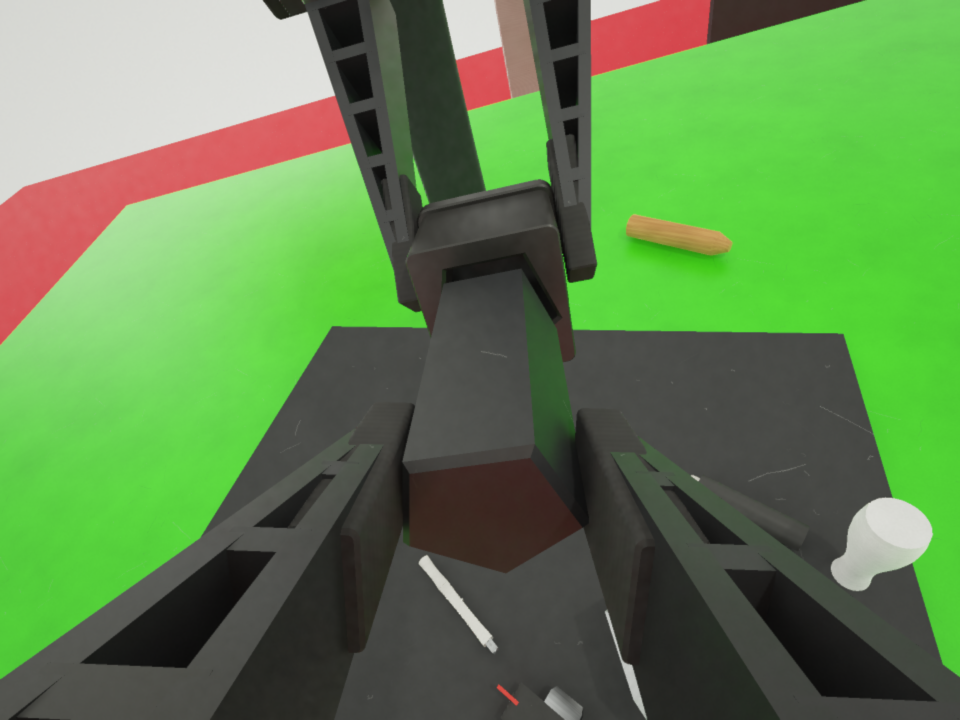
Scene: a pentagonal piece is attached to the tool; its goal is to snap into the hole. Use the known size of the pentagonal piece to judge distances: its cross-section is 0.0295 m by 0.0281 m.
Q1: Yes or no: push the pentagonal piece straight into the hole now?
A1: Yes. It's lined up and straight, so guide it straight in.
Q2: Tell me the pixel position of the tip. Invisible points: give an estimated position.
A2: (493, 320)
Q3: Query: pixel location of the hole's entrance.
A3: (495, 311)
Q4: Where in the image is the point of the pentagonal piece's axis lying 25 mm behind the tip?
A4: (491, 382)
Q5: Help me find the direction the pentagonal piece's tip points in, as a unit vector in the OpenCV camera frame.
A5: [0.04, -0.57, 0.82]
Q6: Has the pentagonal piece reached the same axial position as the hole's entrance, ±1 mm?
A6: no
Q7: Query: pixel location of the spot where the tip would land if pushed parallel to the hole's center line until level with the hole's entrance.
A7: (493, 310)
